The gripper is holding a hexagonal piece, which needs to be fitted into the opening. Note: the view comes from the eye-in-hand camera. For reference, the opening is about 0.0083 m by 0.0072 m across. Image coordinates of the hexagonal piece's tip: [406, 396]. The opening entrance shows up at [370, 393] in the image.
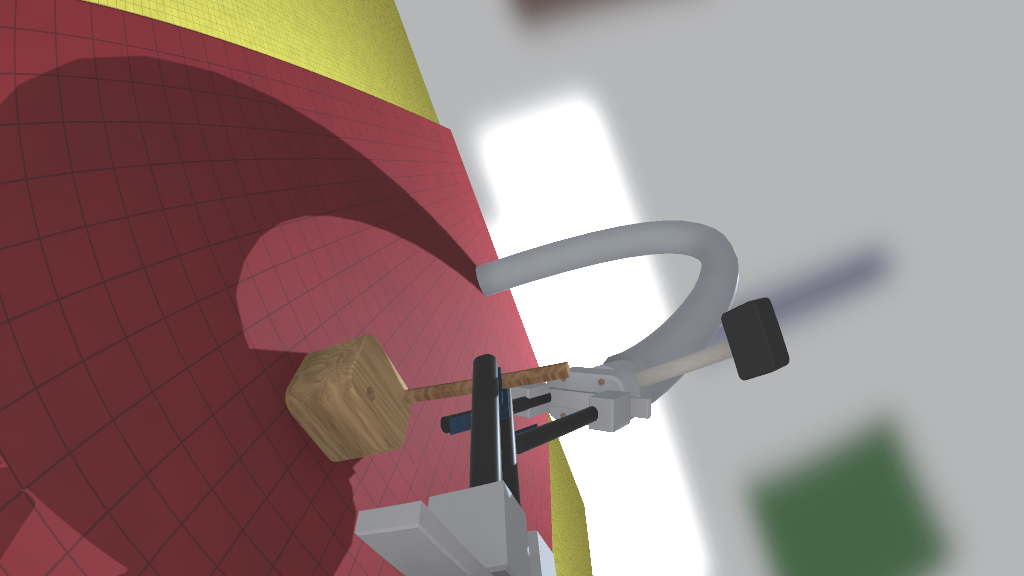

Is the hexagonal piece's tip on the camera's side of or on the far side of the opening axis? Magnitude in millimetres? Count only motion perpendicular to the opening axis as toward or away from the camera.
4.4 mm to the camera's side

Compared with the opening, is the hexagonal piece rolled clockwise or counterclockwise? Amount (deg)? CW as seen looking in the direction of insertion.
Hard to tell from this view: somewhere between 19.0° clockwise and 13.0° counterclockwise. A closer look or another angle would help.

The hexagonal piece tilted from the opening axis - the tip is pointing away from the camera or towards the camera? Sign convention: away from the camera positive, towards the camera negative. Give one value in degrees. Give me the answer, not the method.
8.4

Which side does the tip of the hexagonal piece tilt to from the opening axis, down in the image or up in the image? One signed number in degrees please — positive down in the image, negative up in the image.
-5.7

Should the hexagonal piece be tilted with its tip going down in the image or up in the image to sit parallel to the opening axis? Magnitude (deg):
5.7° down

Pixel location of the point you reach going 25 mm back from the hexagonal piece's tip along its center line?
[451, 389]

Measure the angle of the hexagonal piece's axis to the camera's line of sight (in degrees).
56.4

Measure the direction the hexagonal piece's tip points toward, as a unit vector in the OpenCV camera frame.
[-0.93, 0.23, 0.29]

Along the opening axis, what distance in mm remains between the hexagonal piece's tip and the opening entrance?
21.4 mm

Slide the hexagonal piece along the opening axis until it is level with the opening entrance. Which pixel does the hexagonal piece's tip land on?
[370, 406]
